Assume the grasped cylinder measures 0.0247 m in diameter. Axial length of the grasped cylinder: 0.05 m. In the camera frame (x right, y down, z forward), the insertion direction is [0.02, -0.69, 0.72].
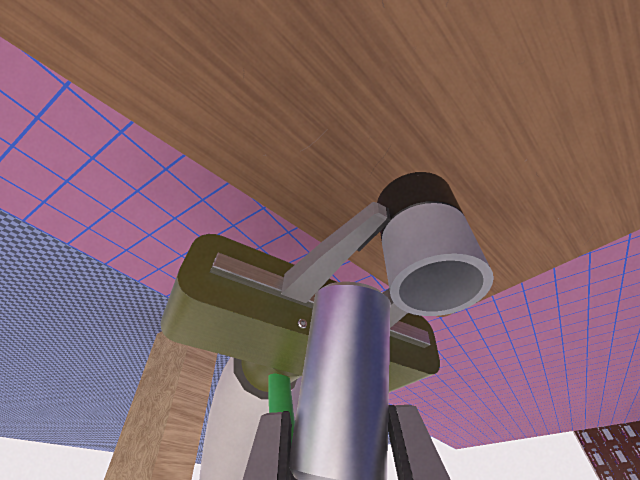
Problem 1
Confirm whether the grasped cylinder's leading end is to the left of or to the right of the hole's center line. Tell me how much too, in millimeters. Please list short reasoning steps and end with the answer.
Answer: Tip at (352, 295), hole at (440, 288)
Gap along the axis ≈ 2.9 mm
Pushed straight in, it lands at (352, 288)
Its miss has a component of 86.6 px to the left
Scale that way ≈ 3.02 px/mm
Offset = 86.6 / 3.02 = 28.7 mm
Answer: left, 28.7 mm
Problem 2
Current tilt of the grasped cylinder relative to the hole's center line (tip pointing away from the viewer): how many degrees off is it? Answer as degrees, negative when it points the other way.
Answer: -12
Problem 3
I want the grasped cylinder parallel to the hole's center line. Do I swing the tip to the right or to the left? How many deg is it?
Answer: left, 10 deg
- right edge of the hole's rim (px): (483, 282)
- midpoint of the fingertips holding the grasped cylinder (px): (338, 414)
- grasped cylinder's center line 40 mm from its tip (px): (340, 436)
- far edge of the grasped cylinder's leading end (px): (359, 307)
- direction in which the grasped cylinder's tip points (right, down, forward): [0.13, -0.84, 0.52]
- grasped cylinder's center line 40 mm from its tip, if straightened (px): (359, 431)
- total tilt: 16 deg
